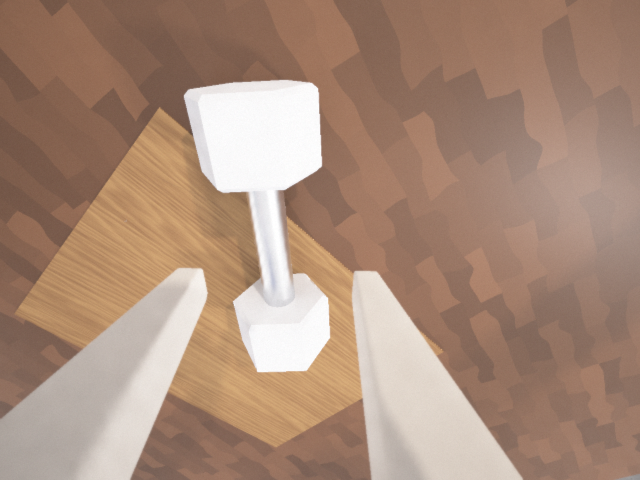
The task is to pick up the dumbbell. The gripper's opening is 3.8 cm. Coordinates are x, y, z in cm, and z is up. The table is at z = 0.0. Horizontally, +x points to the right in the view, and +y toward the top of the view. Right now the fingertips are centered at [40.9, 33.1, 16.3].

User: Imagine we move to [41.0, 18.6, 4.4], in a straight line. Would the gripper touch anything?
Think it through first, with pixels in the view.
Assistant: Path of the gripper's tip: [279, 282] to [309, 334]
Height above the table: 16.3 cm to 4.4 cm
After 15.5 cm, a finger hits the dumbbell at [274, 335].
Answer: Yes
